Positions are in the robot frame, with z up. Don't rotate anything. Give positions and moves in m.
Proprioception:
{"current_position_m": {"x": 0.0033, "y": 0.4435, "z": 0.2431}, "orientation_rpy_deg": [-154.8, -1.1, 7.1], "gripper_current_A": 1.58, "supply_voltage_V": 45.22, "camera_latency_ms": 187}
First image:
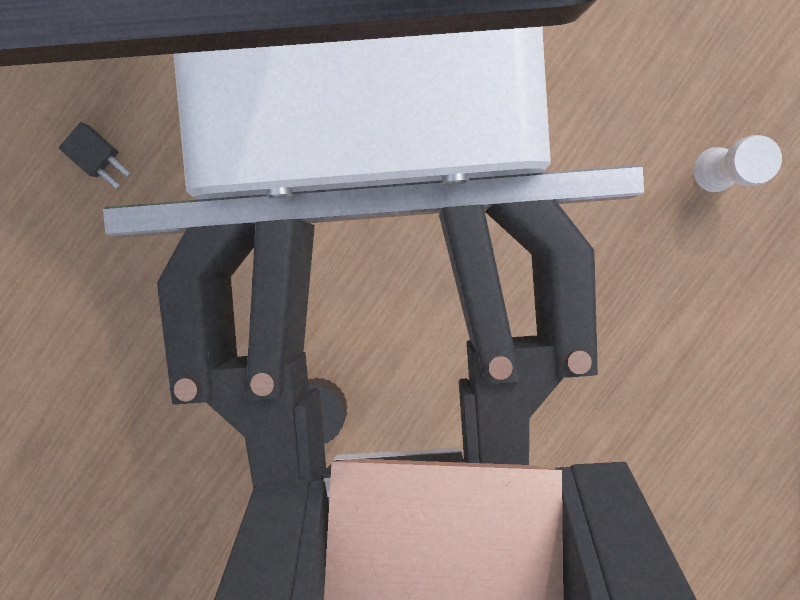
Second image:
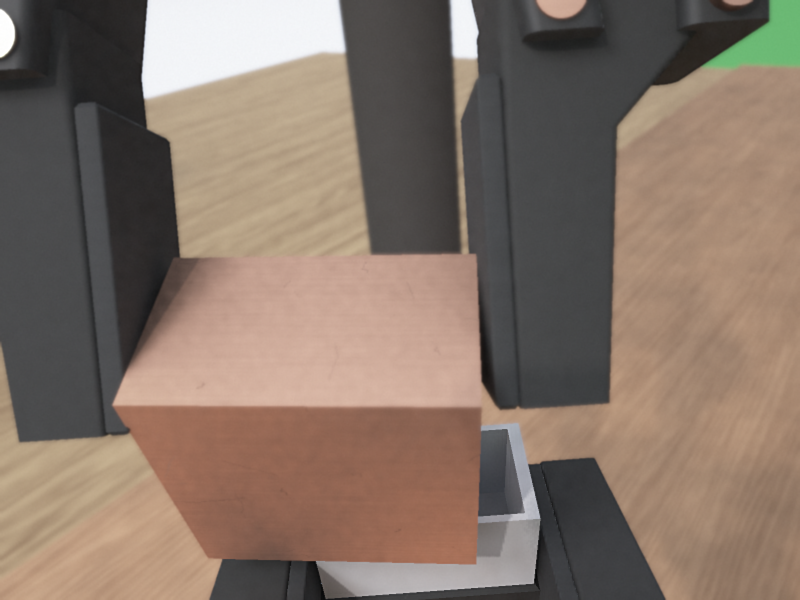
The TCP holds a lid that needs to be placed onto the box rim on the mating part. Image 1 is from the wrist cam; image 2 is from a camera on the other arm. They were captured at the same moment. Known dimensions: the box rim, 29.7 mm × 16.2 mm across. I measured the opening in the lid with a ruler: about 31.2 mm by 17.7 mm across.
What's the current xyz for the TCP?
{"x": 0.0033, "y": 0.4435, "z": 0.2431}

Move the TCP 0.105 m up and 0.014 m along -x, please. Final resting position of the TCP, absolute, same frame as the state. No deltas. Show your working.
Now at {"x": 0.0033, "y": 0.4435, "z": 0.2431}
Move by {"x": -0.0140, "y": 0.0000, "z": 0.1050}
x: 0.0033 - 0.0140 = -0.0107
y: 0.4435 + 0.0000 = 0.4435
z: 0.2431 + 0.1050 = 0.3481
So: {"x": -0.0107, "y": 0.4435, "z": 0.3481}
